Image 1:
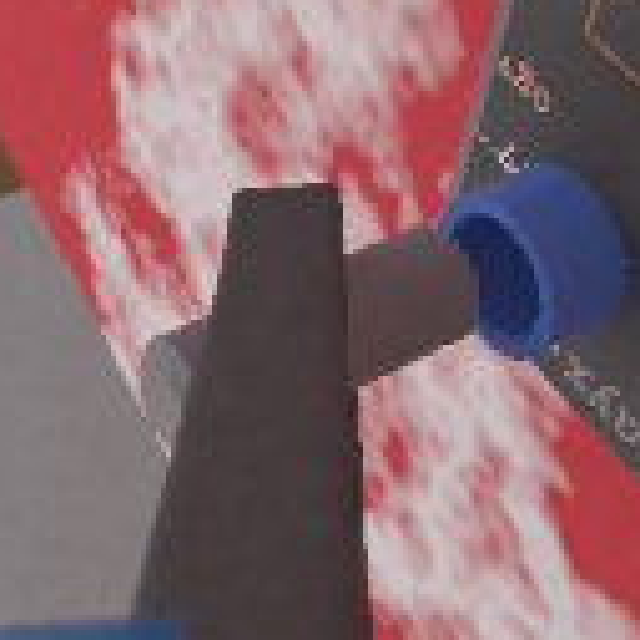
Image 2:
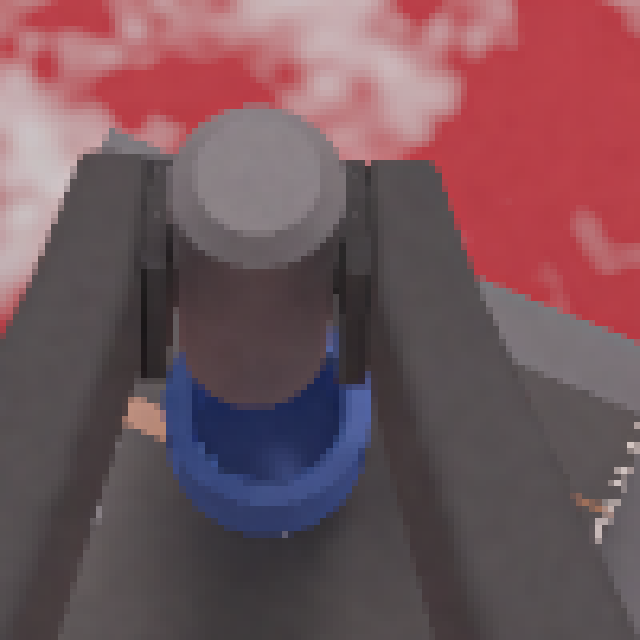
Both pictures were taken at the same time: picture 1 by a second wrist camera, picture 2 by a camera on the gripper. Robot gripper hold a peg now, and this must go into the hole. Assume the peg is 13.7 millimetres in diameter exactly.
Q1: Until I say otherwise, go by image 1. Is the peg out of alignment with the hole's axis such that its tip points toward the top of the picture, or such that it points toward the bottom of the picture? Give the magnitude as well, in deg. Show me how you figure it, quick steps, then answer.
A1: Tip at (452, 275)
30 mm back along its center line: (229, 377)
If it were straight, that would be at (229, 380)
The difference has a component of 2.0 px toward the top of the picture
At about 9.71 px/mm, that's 2.0 / 9.71 = 0.2 mm
Its rear end leans asin(0.2 / 30) = 0° that way
Final answer: 0°

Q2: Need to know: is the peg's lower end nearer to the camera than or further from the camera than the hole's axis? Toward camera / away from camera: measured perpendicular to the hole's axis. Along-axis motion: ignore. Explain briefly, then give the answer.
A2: Image 1: tip at (452, 275), hole at (493, 278)
Image 2: tip at (253, 343), hole at (267, 404)
Let g be the gap along the axis, d the offset away from image 1's camera, and s the offset downward in image 1
s ≈ -2.2 mm
In image 1 it looks 3.9 mm out along the axis: 0.84 g + 0.54 d = 3.9
In image 2 it looks -1.3 mm across the axis (right is positive): -0.59 d - 0.8 s = -1.3
Solving: g = 1.3 mm, d = 5.2 mm
Final answer: further

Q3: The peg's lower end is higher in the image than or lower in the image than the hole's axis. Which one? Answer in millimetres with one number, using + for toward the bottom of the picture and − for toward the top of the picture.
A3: -2.2
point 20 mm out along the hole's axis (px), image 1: (346, 348)
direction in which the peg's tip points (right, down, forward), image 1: [0.82, -0.36, 0.46]
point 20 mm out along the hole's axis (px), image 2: (268, 329)
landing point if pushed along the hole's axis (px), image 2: (253, 348)
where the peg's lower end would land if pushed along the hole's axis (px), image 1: (462, 270)

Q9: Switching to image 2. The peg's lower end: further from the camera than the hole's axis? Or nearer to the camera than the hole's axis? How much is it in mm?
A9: further, 5.5 mm

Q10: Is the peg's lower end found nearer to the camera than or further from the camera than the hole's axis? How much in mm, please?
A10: further, 5.5 mm
